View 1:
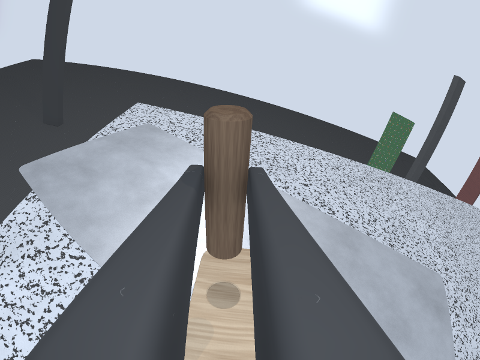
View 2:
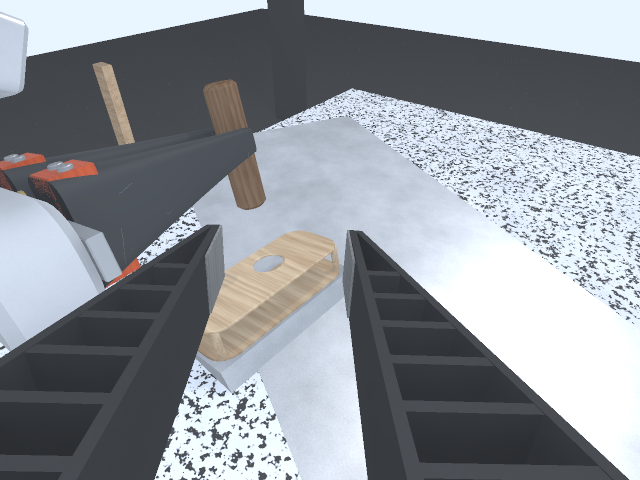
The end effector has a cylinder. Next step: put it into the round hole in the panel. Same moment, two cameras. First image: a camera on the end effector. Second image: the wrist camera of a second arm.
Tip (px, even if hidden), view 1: [224, 248]
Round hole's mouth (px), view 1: [223, 294]
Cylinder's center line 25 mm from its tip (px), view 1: [225, 212]
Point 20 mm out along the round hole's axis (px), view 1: [223, 276]
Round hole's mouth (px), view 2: [268, 262]
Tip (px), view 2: [252, 204]
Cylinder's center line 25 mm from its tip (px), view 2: [241, 167]
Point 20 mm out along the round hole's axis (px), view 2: [261, 237]
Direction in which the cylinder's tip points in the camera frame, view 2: [0.17, 0.86, 0.49]
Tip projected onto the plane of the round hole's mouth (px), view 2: [268, 262]
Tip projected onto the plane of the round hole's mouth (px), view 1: [223, 294]
